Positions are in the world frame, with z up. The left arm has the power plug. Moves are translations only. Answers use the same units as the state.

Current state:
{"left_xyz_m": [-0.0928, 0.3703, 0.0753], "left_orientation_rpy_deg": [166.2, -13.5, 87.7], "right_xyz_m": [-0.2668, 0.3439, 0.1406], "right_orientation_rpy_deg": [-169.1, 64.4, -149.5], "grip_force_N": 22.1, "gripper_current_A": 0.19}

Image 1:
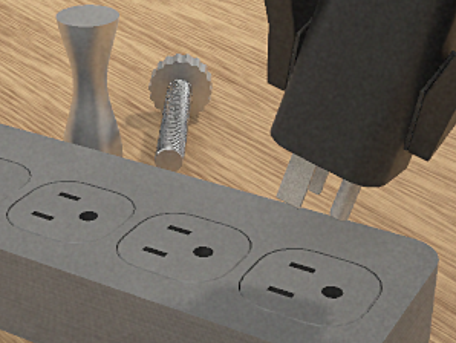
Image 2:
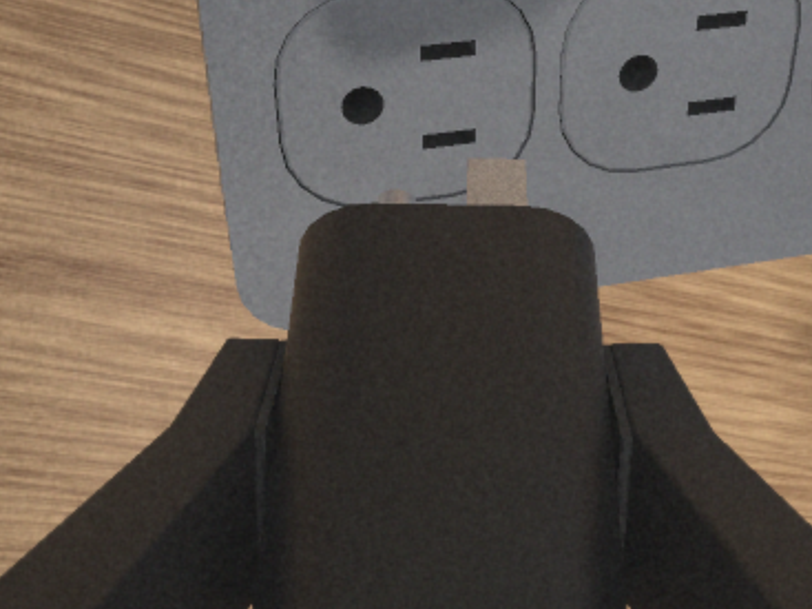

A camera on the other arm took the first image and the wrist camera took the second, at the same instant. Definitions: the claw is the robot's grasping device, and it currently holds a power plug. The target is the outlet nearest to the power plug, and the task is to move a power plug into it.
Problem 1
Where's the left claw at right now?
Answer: [-0.0928, 0.3703, 0.0753]

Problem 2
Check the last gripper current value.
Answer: 0.19 A

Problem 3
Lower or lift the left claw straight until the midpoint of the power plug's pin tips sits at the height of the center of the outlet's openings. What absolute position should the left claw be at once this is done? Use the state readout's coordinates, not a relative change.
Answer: [-0.0928, 0.3703, 0.0530]
